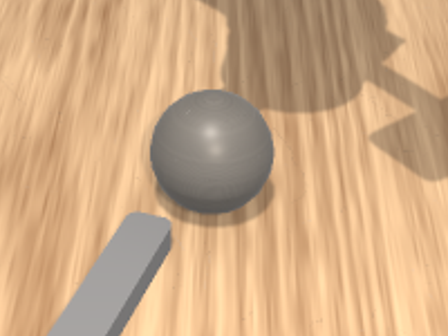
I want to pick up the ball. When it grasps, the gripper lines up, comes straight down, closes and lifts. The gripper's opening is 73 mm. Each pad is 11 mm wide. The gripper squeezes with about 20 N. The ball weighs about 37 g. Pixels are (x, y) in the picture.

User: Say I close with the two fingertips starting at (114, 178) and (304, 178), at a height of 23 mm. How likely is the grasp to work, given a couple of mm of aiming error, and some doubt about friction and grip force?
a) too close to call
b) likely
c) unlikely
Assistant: a
